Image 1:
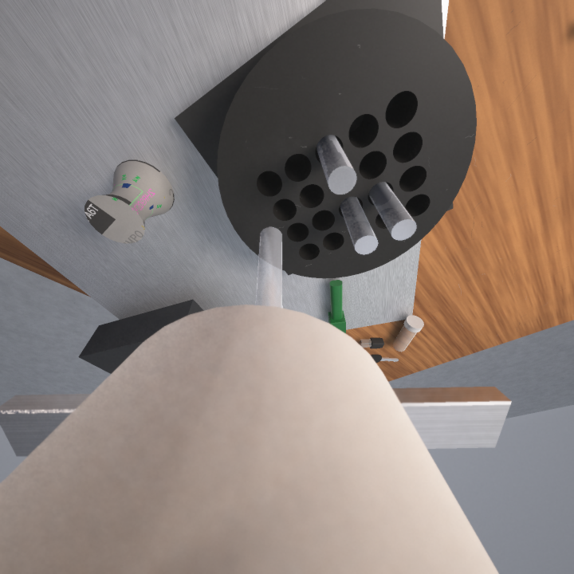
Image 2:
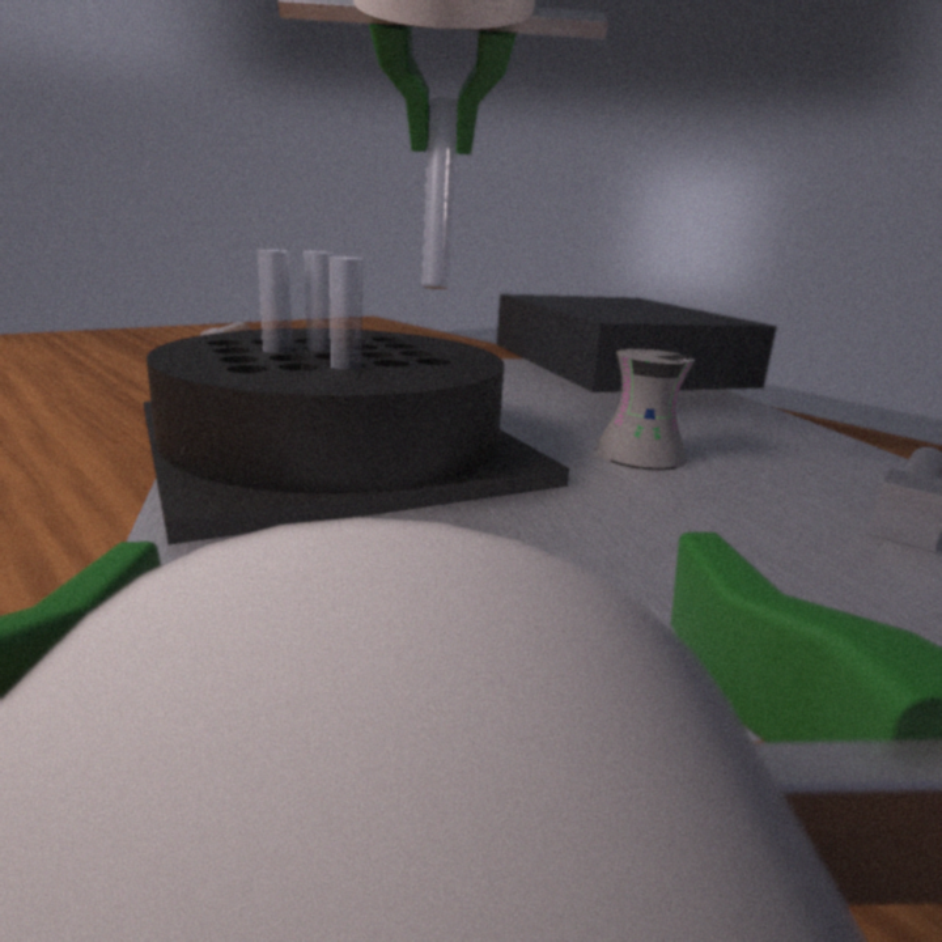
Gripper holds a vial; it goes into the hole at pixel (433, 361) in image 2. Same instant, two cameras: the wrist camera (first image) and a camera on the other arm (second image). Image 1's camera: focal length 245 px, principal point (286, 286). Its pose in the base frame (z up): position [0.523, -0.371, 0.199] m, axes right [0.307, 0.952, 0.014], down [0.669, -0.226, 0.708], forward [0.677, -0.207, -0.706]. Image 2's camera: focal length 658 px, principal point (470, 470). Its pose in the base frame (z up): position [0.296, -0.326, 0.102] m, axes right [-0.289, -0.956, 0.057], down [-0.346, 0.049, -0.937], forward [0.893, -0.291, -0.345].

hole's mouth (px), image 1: (269, 184)
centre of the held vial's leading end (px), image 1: (271, 234)
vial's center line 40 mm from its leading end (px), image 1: (269, 290)
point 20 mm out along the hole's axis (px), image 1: (268, 198)
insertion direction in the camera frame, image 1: [-0.01, -0.71, 0.71]
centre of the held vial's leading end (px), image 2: (435, 288)
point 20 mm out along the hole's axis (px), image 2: (435, 316)
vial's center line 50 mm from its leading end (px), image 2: (441, 171)
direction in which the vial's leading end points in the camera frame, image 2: [-0.06, 0.98, 0.18]
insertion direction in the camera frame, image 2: [-0.06, 0.94, 0.34]
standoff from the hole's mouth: 30.5 mm
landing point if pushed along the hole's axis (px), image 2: (433, 354)
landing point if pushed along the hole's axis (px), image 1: (272, 209)
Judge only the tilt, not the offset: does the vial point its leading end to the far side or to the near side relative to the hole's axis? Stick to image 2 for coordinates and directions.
near side
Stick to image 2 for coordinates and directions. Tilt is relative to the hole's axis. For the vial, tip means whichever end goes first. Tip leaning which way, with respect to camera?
Toward the camera.
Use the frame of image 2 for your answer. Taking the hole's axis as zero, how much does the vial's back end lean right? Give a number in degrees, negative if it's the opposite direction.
0
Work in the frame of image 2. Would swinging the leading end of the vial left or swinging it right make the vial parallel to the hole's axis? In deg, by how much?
0°
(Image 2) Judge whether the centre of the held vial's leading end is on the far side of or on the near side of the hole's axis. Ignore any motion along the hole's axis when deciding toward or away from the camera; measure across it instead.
far side
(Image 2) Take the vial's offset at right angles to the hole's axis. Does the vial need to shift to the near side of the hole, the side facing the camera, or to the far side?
near
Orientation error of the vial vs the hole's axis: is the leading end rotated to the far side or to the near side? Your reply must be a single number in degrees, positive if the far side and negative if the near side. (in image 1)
-10
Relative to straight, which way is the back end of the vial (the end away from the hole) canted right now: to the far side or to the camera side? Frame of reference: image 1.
Far side
